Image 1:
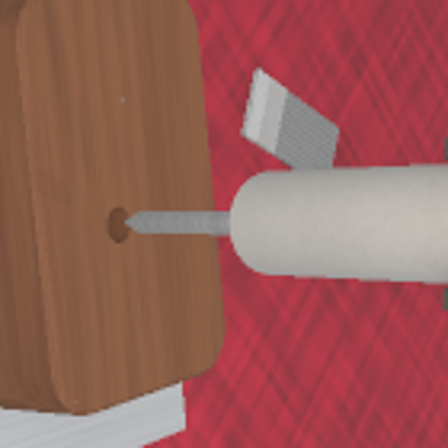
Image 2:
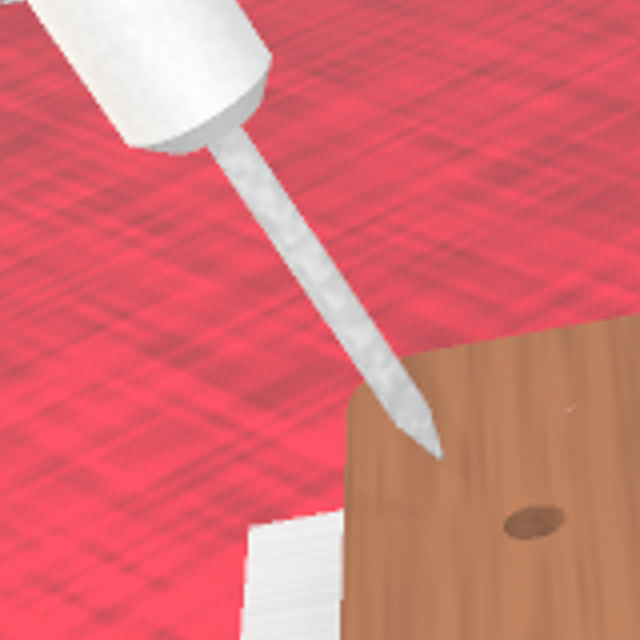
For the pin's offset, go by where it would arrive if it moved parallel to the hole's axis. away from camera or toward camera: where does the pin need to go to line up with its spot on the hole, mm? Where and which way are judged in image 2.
toward camera, 2 mm
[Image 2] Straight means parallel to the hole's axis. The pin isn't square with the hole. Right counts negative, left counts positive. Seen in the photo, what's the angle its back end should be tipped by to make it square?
-17°
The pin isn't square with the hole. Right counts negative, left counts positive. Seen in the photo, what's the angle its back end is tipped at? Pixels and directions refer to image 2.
17°
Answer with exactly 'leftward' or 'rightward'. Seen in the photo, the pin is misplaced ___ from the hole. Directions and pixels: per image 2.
leftward
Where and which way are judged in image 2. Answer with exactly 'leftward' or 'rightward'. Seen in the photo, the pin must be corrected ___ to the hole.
rightward
